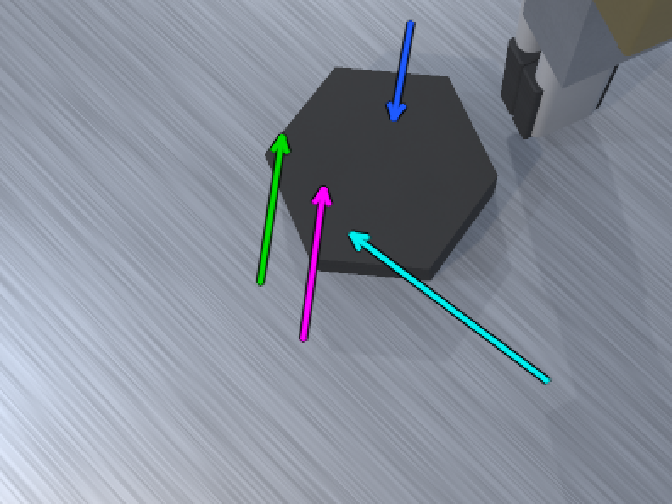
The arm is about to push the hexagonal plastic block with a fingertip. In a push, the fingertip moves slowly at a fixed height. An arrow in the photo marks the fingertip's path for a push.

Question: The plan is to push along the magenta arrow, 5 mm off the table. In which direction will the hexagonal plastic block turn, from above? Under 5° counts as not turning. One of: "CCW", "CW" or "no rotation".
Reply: CW
